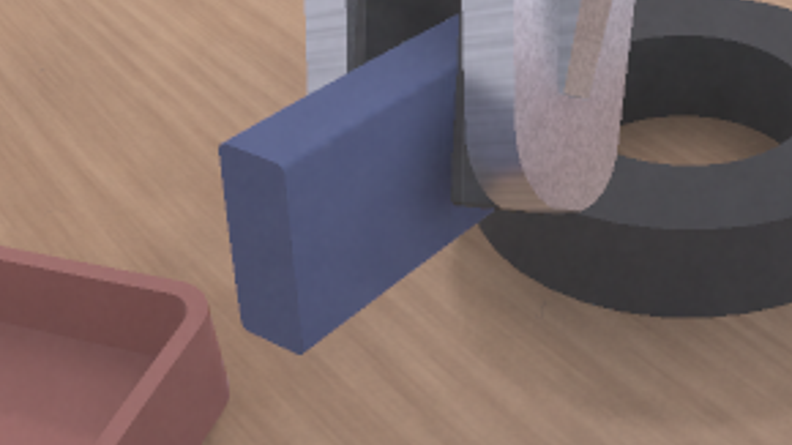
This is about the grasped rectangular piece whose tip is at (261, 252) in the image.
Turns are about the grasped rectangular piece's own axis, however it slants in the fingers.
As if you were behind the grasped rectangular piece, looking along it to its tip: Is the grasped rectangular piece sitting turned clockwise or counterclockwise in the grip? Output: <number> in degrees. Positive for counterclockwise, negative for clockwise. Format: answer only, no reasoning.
+19.3
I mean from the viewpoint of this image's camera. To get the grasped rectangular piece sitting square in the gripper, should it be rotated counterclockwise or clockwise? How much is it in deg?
Counterclockwise, 19.3 degrees
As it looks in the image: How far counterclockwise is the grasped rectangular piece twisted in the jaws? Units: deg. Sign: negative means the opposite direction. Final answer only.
-19.3
